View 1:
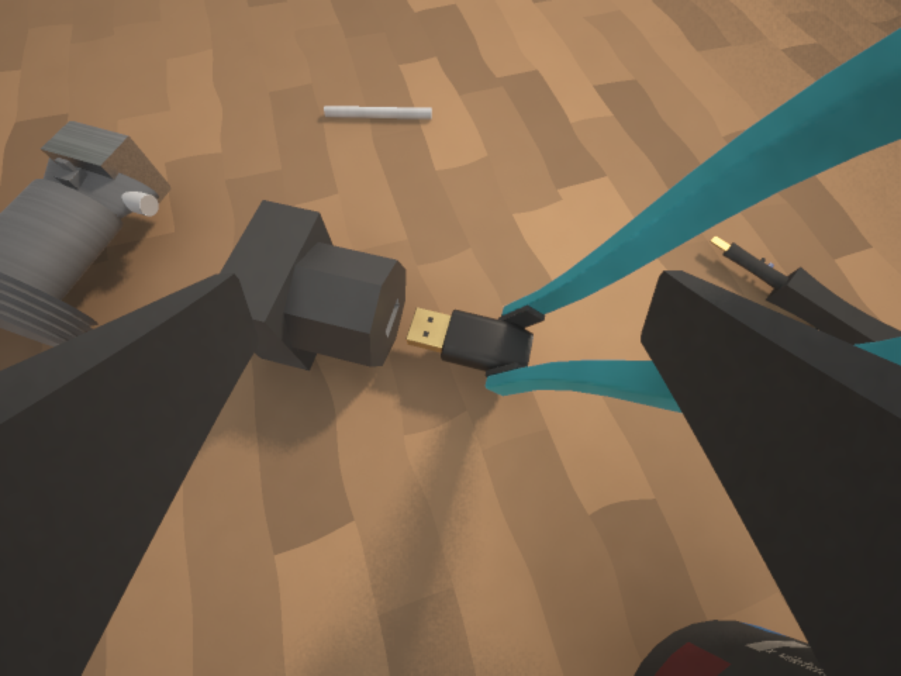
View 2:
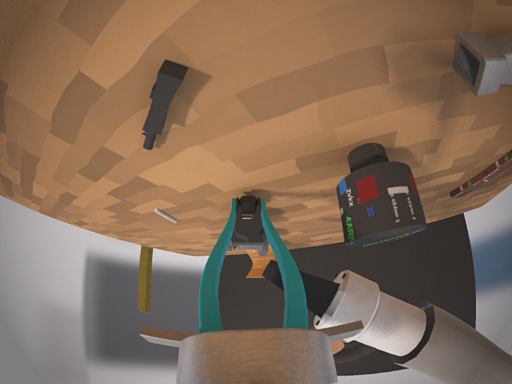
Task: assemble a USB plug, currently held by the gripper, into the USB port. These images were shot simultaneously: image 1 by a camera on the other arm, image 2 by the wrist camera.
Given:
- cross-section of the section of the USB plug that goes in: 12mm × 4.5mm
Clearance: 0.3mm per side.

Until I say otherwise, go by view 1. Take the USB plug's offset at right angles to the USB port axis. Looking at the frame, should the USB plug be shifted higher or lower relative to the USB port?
Higher
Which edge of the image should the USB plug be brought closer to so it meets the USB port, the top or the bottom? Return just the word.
top
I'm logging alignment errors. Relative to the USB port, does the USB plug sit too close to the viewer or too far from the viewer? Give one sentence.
It sits too far from the viewer.
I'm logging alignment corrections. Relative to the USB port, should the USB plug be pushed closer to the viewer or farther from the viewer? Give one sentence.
It should be pushed closer to the viewer.
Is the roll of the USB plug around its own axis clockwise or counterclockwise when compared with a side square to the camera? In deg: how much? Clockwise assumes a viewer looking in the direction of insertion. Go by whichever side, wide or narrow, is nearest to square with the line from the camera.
24 degrees clockwise
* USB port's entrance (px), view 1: (392, 317)
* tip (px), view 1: (411, 325)
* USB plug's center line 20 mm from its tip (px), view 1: (471, 340)
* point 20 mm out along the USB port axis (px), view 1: (452, 332)
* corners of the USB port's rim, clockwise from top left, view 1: (397, 297), (399, 305), (387, 338), (385, 331)
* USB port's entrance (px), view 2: (246, 217)
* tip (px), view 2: (247, 213)
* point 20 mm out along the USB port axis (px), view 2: (247, 211)
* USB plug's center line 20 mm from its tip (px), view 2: (247, 207)
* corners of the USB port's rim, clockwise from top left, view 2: (241, 215), (252, 215), (252, 219), (240, 219)
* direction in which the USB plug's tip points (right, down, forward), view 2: [-0.07, 0.41, 0.91]
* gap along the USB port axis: 6.3 mm
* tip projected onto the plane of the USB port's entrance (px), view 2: (247, 215)
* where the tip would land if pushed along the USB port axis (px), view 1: (393, 321)
